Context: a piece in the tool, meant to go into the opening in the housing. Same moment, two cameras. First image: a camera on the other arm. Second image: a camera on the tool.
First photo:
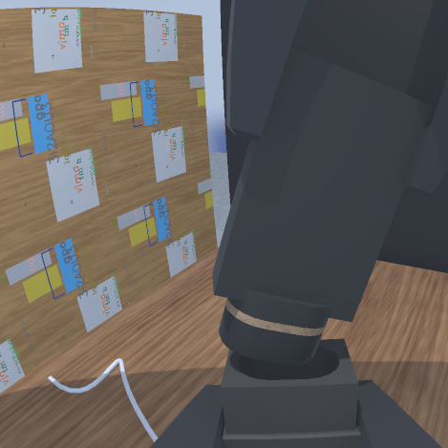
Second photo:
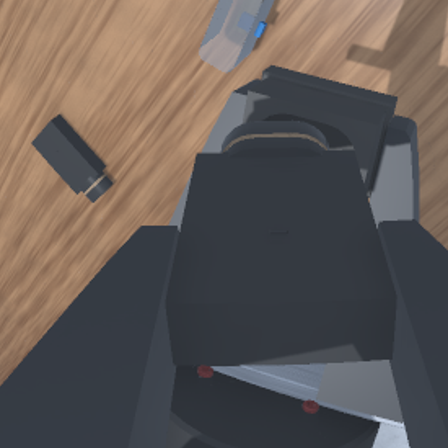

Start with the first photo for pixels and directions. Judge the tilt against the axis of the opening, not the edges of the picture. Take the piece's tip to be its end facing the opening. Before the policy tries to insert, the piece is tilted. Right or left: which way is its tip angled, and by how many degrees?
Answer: Left, 18 degrees
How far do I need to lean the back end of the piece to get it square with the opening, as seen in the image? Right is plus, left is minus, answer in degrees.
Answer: -18°
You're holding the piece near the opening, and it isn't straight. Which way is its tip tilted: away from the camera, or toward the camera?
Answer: away
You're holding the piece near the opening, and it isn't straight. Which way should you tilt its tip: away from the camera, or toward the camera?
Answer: toward
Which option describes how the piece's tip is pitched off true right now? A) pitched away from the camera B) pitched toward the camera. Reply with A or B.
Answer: A
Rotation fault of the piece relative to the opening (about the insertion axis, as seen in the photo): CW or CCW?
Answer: CCW
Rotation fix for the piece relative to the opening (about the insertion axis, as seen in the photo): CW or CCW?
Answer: CW
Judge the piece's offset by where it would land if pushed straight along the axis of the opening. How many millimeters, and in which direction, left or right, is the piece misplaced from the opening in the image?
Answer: 6 mm, left
